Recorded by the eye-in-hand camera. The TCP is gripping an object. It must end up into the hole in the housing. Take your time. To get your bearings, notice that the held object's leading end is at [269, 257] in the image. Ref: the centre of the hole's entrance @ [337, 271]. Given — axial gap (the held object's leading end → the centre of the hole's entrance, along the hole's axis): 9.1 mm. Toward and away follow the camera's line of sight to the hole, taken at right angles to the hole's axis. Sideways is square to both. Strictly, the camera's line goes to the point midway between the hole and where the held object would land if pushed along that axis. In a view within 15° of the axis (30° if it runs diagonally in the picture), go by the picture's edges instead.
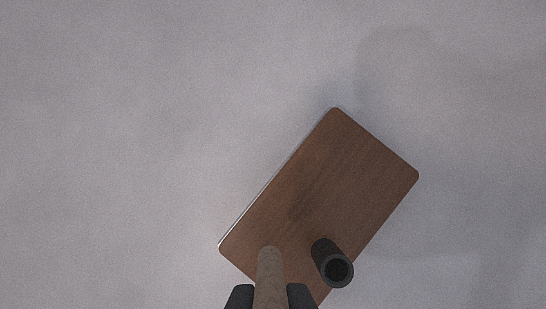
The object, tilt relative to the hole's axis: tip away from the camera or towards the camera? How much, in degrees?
0.0 deg

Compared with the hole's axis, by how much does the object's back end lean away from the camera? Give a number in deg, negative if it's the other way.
0.0

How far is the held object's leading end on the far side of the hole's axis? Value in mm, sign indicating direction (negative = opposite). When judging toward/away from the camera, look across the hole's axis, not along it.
-19.2

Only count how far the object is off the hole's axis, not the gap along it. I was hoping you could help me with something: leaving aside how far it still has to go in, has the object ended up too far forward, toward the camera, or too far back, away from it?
forward
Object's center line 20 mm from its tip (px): [270, 283]
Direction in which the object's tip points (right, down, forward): [0.00, 0.05, 1.00]
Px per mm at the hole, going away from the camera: 2.4
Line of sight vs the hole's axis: 28.3 deg
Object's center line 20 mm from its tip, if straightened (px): [270, 283]
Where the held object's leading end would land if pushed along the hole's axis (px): [269, 248]
